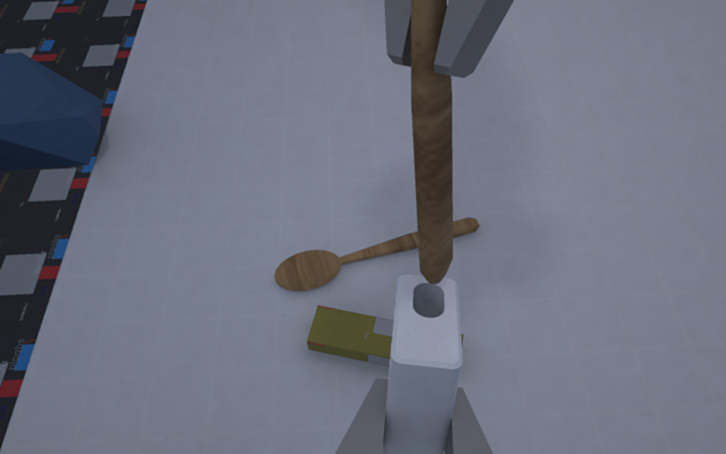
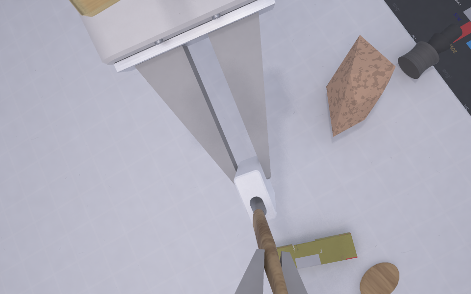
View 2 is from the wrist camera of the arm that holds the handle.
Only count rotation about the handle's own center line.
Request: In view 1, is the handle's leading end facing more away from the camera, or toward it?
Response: Away
